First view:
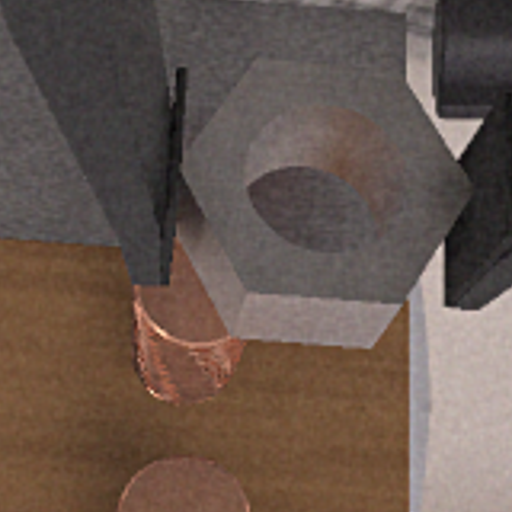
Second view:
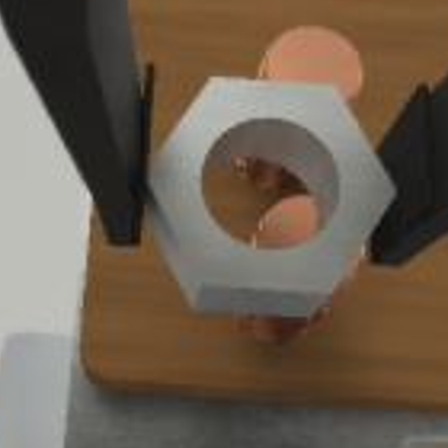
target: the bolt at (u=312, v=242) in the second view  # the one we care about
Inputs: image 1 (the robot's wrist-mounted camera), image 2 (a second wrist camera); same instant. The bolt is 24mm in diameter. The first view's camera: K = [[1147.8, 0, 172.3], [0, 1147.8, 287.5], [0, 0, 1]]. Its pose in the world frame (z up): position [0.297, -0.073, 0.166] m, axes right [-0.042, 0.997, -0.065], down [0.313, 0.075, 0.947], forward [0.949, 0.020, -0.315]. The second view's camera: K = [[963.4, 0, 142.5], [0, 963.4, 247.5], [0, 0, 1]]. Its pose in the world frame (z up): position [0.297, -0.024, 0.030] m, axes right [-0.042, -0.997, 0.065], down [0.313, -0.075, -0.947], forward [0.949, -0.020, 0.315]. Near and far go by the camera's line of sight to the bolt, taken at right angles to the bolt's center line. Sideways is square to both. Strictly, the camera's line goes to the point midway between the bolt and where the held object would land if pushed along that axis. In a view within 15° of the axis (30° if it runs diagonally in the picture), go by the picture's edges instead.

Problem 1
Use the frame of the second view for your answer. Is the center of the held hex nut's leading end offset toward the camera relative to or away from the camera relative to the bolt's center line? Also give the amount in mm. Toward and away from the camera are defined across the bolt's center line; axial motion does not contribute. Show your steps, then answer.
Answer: The second view: leading end at (254, 217), bolt at (312, 242)
The first view: leading end at (303, 232), bolt at (198, 284)
Let g be the gap along the axis, d the offset away from the second view's camera, and s the offset to the right in the second view
s ≈ -12.8 mm
In the second view it looks -1.8 mm out along the axis: 0.38 g + 0.92 d + 0.07 s = -1.8
In the first view it looks 11.8 mm out along the axis: 0.32 g - 0.9 d + 0.3 s = 11.8
Solving: g = 21.3 mm, d = -9.8 mm
Answer: toward, 9.8 mm
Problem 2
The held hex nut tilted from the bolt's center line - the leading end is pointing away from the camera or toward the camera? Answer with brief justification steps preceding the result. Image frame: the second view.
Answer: Leading end at (254, 217)
20 mm back along its center line: (270, 183)
If it were straight, that would be at (271, 177)
The difference has a component of 5.3 px toward the camera
At about 5.27 px/mm, that's 5.3 / 5.27 = 1.0 mm
Its tail end leans asin(1.0 / 20) = 3° that way, so its leading end points away from the camera
Answer: away
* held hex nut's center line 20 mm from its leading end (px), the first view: (326, 178)
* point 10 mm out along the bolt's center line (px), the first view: (202, 266)
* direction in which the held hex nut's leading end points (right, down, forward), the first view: [-0.06, 0.36, 0.93]
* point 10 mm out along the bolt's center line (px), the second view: (322, 227)
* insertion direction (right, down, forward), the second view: [-0.04, 0.31, 0.95]
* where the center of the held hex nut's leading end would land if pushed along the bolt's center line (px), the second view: (239, 251)
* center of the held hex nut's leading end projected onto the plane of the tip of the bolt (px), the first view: (285, 274)
